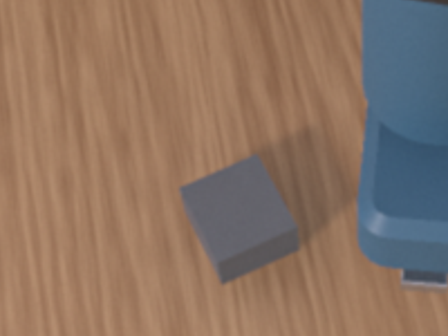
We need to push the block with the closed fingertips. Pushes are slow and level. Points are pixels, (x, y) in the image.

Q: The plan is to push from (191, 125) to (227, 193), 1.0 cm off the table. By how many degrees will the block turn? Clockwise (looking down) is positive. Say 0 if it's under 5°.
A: 0
